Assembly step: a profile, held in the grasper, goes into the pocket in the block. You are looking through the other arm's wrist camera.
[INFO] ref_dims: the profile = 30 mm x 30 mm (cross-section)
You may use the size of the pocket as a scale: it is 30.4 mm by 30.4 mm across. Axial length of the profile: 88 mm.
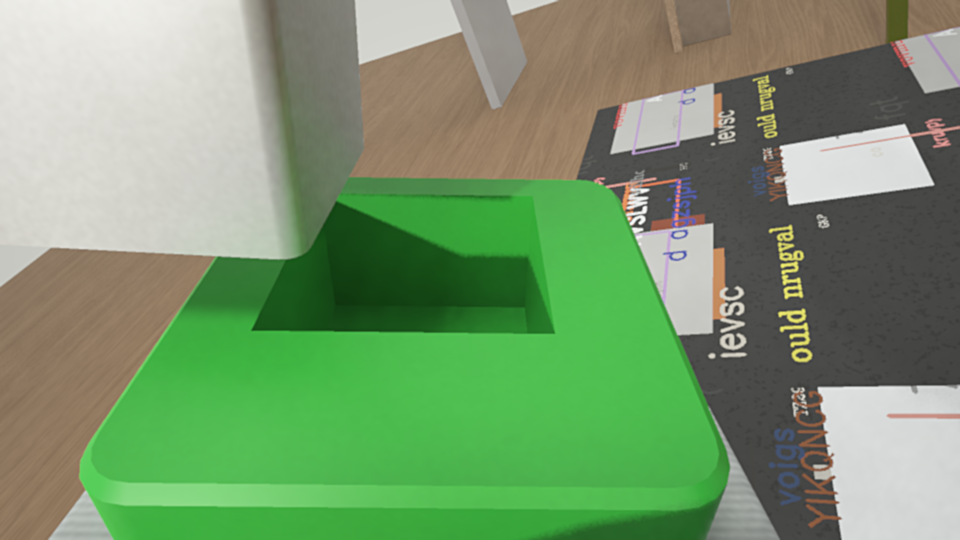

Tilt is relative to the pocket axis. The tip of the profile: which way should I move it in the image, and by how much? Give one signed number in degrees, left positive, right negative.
-2°

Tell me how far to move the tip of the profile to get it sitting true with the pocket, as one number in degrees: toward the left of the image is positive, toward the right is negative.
-2°

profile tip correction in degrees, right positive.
2

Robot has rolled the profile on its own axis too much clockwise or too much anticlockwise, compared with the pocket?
clockwise

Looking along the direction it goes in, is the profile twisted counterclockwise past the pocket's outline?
No.

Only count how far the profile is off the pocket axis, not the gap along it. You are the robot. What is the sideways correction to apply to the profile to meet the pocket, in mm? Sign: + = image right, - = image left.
+22.1 mm
